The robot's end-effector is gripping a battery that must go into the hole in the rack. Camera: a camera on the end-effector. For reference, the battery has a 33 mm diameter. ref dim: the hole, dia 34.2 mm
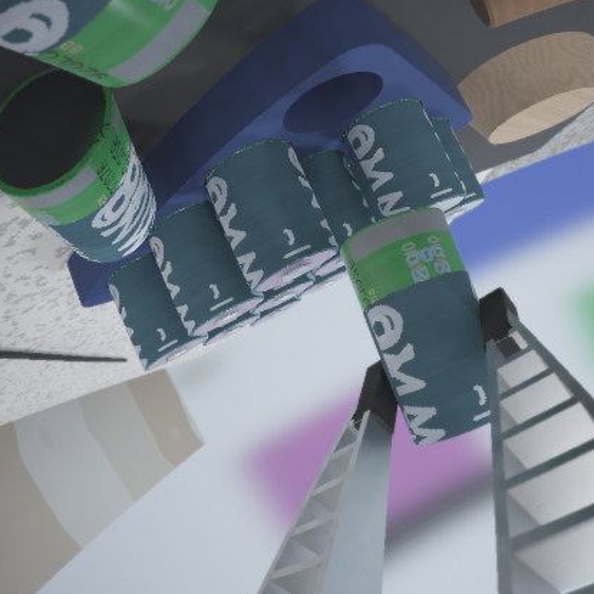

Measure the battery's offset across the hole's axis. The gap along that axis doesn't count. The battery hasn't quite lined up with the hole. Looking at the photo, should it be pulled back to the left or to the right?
It should be pulled back to the right.
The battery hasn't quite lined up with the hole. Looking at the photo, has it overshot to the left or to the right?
It has overshot to the left.
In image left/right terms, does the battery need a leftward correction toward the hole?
No
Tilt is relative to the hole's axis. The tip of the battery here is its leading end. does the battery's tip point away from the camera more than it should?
yes
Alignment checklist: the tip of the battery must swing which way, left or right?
left
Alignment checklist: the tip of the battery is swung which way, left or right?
right
